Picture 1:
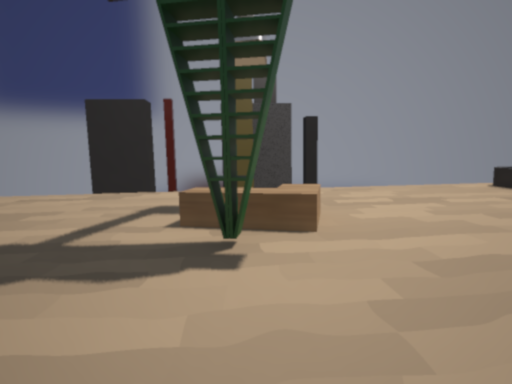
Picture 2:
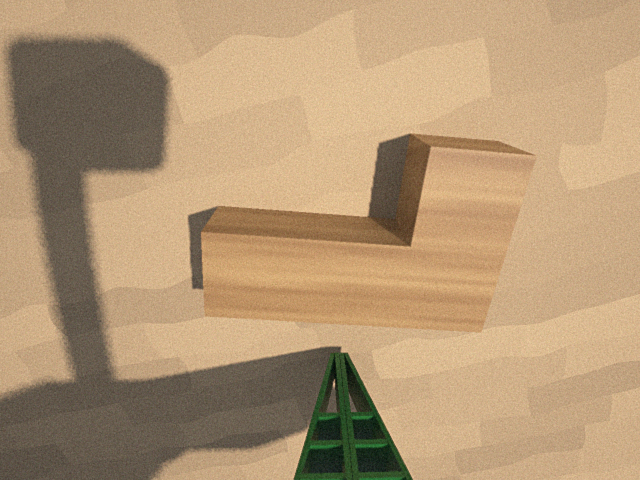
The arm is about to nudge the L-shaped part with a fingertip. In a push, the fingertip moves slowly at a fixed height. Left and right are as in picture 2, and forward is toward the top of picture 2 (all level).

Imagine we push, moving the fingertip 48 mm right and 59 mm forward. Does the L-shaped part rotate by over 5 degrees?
Yes.

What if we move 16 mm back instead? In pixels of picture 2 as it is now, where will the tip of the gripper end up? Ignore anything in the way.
(338, 396)

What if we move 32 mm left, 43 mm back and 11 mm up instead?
(262, 465)

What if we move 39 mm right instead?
(437, 364)
